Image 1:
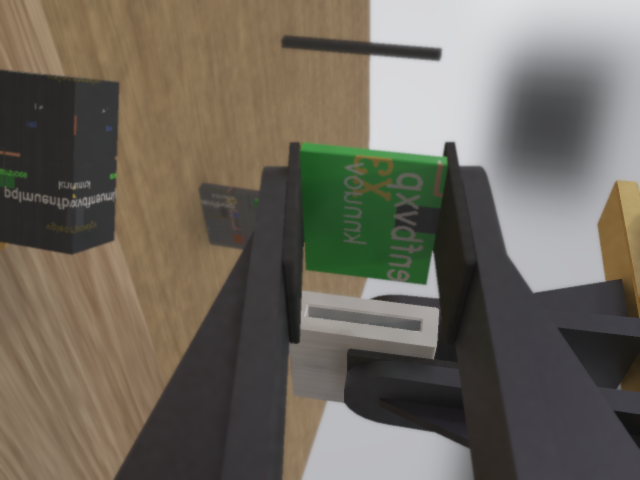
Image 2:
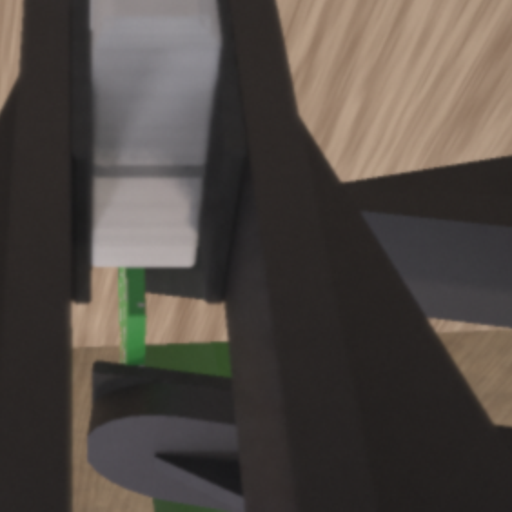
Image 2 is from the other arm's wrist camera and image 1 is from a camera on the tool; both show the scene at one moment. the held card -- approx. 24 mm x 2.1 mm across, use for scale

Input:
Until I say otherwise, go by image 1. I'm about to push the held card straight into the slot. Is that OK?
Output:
Yes. It's lined up and straight, so slide it straight in.

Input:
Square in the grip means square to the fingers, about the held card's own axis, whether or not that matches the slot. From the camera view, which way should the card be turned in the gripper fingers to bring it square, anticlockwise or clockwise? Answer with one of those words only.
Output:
anticlockwise

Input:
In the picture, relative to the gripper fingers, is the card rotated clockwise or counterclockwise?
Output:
It's rotated clockwise.
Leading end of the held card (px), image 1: (366, 274)
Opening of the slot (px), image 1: (363, 317)
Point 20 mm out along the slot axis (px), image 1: (367, 258)
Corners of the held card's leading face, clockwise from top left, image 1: (307, 262), (427, 277), (426, 285), (305, 270)
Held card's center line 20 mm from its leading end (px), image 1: (370, 204)
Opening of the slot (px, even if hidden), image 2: (136, 140)
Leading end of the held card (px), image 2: (132, 225)
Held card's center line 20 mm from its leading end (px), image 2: (130, 319)
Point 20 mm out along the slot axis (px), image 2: (131, 250)
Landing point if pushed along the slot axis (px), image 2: (137, 140)
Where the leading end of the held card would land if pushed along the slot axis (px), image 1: (363, 317)
